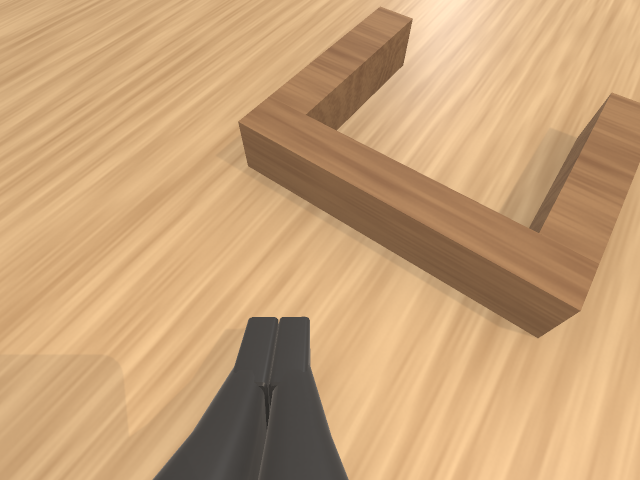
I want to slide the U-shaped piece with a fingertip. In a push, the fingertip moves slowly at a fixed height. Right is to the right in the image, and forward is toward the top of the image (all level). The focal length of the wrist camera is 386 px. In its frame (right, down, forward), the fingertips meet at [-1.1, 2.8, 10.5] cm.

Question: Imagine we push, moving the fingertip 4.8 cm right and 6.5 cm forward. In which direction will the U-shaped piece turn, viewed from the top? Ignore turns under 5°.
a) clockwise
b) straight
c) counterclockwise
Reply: b

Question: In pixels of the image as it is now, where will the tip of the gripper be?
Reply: [421, 164]

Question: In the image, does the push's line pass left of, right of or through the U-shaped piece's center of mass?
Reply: Through it

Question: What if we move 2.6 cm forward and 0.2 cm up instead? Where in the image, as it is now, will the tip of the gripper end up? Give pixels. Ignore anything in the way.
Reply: [284, 257]

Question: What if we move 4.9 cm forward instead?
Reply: [288, 201]

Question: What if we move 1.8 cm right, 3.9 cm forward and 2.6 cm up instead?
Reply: [348, 170]

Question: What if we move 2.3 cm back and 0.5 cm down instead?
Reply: [276, 443]
